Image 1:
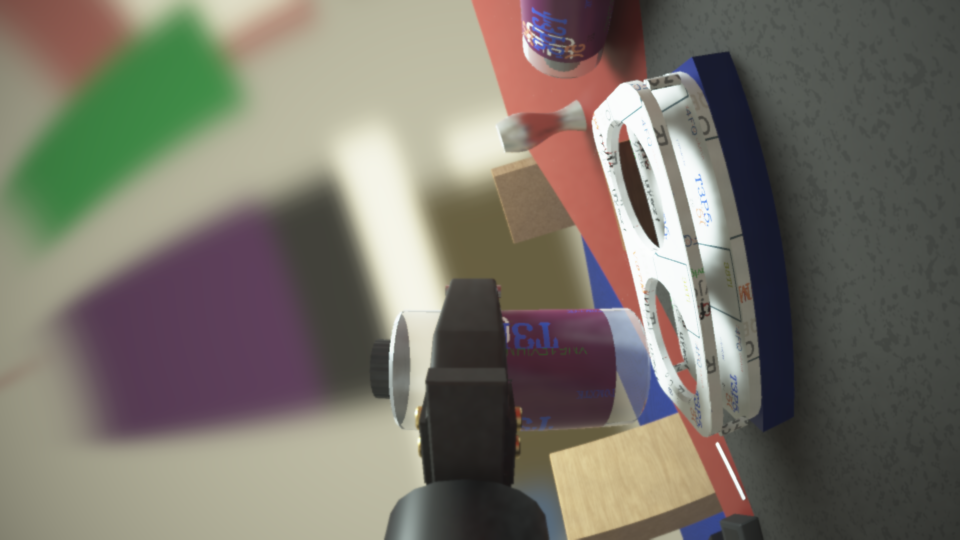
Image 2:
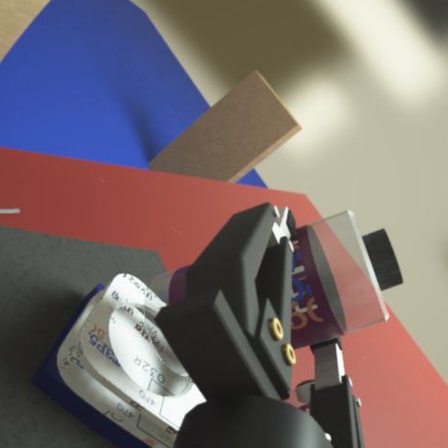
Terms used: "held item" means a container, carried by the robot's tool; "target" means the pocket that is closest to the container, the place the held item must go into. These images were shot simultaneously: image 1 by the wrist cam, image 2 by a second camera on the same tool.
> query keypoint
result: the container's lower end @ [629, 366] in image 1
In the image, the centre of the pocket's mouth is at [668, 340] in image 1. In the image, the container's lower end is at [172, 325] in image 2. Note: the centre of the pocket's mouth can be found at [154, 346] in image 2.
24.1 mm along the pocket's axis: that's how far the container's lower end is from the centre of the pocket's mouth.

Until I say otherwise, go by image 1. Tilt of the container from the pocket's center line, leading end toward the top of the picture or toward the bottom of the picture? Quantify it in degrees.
down, 14°
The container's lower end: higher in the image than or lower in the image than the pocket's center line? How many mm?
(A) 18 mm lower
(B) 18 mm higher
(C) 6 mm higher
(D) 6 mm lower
D
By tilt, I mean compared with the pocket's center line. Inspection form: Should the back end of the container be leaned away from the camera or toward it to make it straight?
The back end should be leaned 11° away from the camera.
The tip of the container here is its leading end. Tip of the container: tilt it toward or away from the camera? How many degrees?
Toward, 11°
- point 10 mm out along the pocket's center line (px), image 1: [650, 346]
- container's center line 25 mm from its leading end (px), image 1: [582, 368]
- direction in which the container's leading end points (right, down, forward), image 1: [1.00, 0.00, 0.00]
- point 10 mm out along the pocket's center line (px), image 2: [165, 339]
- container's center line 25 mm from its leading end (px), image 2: [211, 315]
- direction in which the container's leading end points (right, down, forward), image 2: [-0.94, 0.34, 0.09]
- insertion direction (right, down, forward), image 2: [-0.79, 0.61, 0.13]
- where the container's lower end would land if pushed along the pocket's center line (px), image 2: [146, 344]
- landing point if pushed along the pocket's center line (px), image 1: [672, 351]
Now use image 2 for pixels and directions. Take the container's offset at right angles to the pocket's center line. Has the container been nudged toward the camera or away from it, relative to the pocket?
Toward it
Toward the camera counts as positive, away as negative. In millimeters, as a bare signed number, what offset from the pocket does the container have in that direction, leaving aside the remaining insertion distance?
5
